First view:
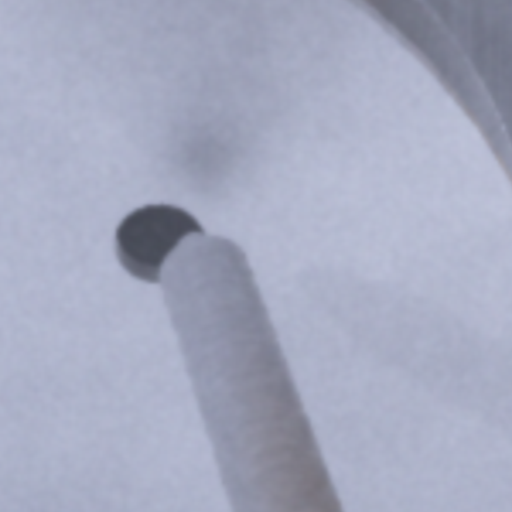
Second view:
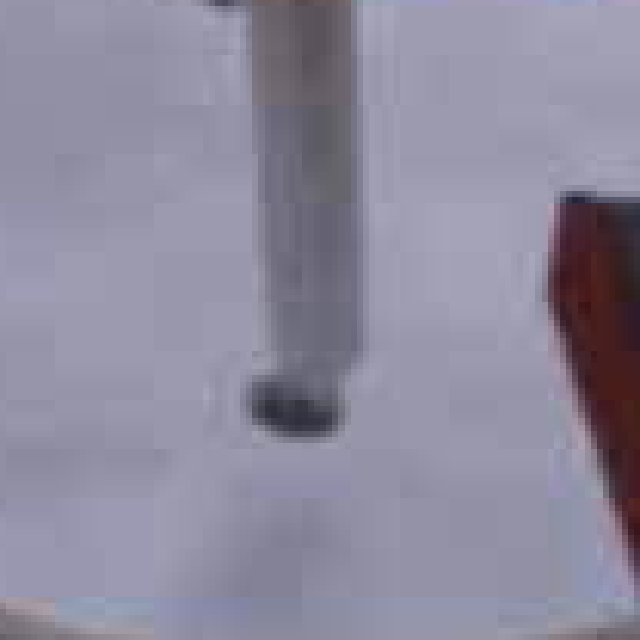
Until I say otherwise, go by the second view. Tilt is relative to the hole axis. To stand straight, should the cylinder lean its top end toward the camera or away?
away

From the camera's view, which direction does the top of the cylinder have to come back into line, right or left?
Right

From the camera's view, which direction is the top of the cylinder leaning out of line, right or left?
Left

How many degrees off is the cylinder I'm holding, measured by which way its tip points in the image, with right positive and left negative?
8°

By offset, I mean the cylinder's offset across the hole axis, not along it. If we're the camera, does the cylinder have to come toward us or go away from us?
away from us

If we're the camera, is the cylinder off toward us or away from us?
toward us

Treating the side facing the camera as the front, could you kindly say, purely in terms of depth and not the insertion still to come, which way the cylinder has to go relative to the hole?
Toward the back

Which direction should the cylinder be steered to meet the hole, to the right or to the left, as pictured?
It should be steered to the left.

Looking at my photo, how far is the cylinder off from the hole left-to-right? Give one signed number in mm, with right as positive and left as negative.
+1.7 mm
